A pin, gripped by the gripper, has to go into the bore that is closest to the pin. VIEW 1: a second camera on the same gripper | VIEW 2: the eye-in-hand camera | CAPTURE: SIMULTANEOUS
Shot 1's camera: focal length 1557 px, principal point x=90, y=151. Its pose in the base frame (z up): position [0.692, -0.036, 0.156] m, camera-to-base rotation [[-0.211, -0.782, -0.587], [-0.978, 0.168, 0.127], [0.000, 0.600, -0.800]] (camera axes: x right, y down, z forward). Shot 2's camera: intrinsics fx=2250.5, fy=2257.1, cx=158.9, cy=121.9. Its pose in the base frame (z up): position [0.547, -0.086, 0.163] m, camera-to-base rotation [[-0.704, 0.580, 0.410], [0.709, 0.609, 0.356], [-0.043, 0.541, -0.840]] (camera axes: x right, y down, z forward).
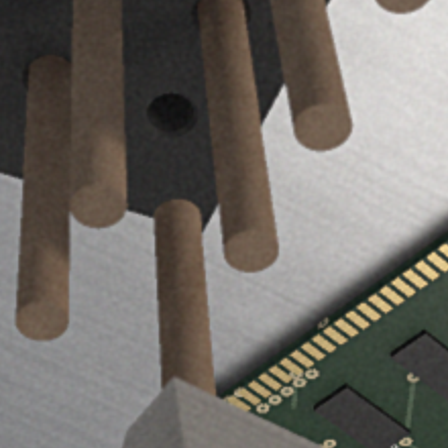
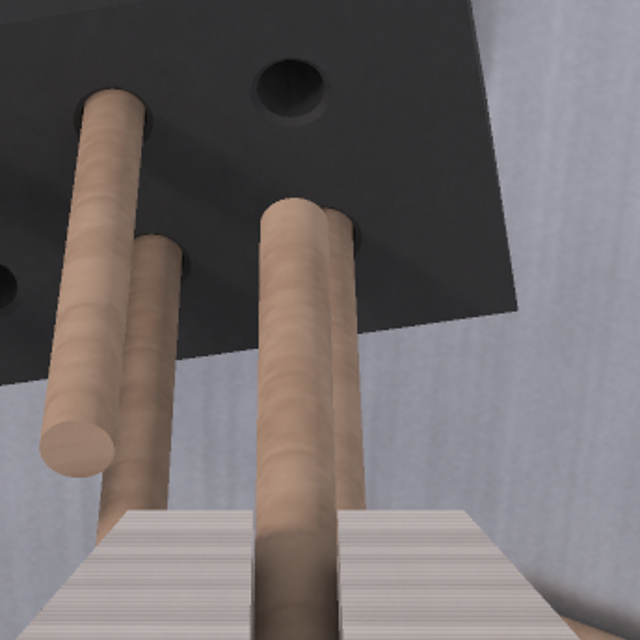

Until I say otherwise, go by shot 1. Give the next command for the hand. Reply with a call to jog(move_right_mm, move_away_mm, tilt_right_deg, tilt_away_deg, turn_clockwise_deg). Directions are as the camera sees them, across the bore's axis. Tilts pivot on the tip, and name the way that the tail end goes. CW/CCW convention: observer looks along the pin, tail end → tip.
jog(0.1, -0.1, 0, 0, 0)
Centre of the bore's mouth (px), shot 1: x=170, y=115
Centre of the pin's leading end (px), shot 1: x=177, y=217
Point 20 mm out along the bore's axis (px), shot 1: x=179, y=245
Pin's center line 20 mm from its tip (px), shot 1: x=187, y=373
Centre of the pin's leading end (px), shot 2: x=294, y=225
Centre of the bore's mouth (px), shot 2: x=290, y=92
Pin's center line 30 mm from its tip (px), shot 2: x=296, y=564
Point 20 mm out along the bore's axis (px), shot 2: x=292, y=264
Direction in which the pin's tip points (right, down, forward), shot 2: [0.05, -0.55, 0.84]
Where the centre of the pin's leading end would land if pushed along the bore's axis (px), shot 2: x=292, y=92
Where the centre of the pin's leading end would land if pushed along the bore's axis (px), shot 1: x=169, y=116
